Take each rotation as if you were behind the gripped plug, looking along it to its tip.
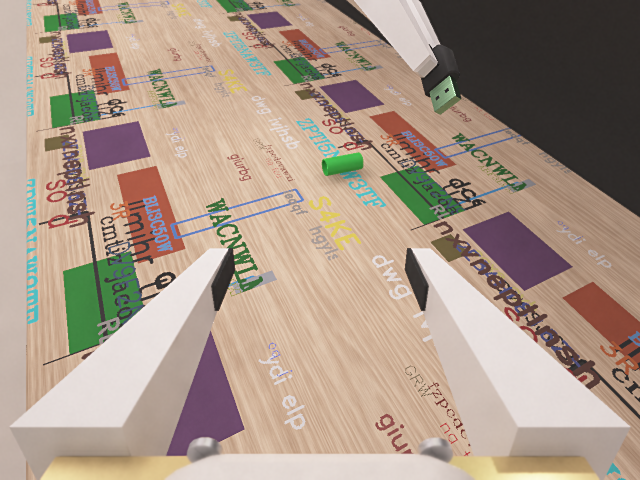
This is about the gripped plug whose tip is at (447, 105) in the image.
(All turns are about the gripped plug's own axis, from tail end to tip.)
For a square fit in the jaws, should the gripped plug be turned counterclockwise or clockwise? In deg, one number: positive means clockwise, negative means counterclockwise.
-7
